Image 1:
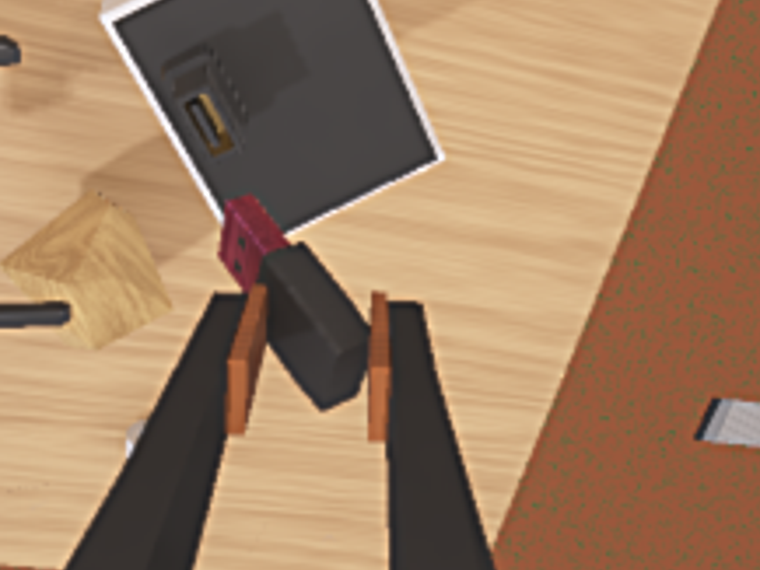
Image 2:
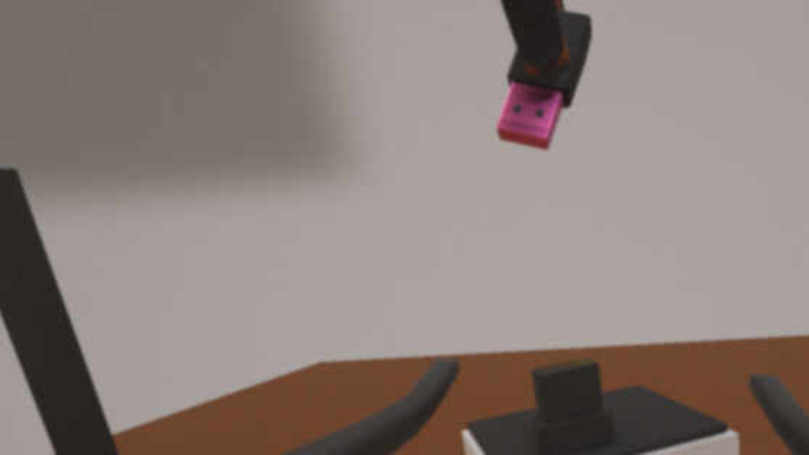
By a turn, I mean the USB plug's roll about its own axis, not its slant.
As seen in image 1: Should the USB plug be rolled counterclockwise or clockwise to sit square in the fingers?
counterclockwise
